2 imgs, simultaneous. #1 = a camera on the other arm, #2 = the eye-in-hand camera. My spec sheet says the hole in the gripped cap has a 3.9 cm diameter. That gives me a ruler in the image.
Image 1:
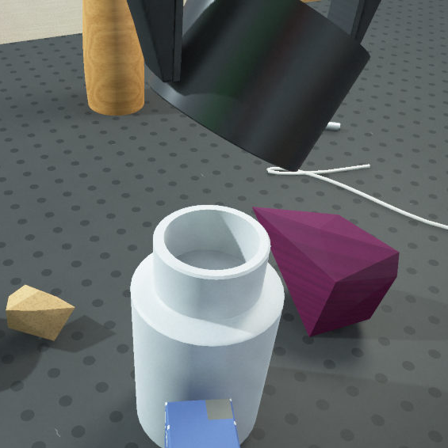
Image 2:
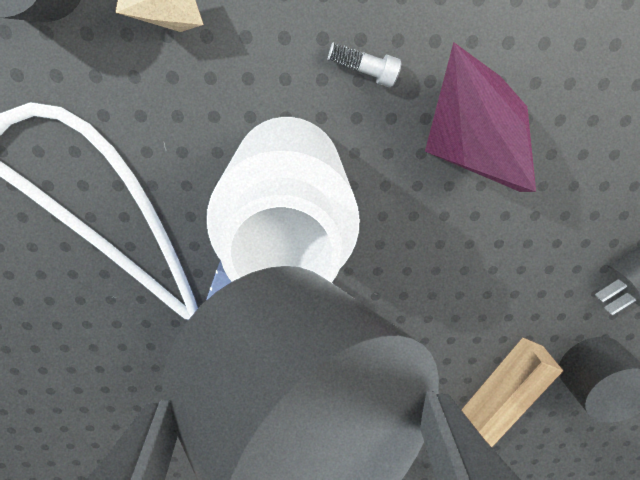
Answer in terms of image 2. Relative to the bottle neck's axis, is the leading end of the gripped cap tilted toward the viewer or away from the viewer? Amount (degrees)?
away, 6°
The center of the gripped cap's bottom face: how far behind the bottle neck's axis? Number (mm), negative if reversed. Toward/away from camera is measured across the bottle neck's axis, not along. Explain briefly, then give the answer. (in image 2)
Image 2: leading end at (264, 358), bottle neck at (281, 254)
Image 1: leading end at (224, 126), bottle neck at (211, 237)
Let g be the gap along the axis, d the offset away from image 2's camera, and s the offset to the right in image 2
s ≈ -1.9 mm
In image 2 it looks 23.0 mm out along the axis: 0.45 g + 0.89 d + 0.02 s = 23.0
In image 1 it looks 28.3 mm out along the axis: 0.79 g - 0.55 d + 0.27 s = 28.3
Solving: g = 40.3 mm, d = 5.5 mm
Final answer: 5.5
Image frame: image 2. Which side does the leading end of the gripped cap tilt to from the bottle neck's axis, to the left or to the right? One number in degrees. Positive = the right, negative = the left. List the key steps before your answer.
Leading end at (264, 358)
20 mm back along its center line: (315, 416)
If it were straight, that would be at (256, 435)
The difference has a component of 57.4 px to the right
At about 5.56 px/mm, that's 57.4 / 5.56 = 10.3 mm
Its back end leans asin(10.3 / 20) = 31° that way, so its leading end points to the left
Final answer: -31
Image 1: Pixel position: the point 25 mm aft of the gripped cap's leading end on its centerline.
(278, 29)
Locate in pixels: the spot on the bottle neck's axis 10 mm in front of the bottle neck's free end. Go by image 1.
(214, 211)
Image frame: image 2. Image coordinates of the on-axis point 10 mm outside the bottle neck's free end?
(280, 270)
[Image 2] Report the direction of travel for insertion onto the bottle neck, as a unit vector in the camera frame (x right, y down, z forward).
[-0.05, -0.43, 0.90]
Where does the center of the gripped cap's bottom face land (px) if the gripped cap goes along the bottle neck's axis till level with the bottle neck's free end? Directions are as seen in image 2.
(274, 269)
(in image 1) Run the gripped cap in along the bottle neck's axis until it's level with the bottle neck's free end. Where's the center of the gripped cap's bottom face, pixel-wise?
(212, 249)
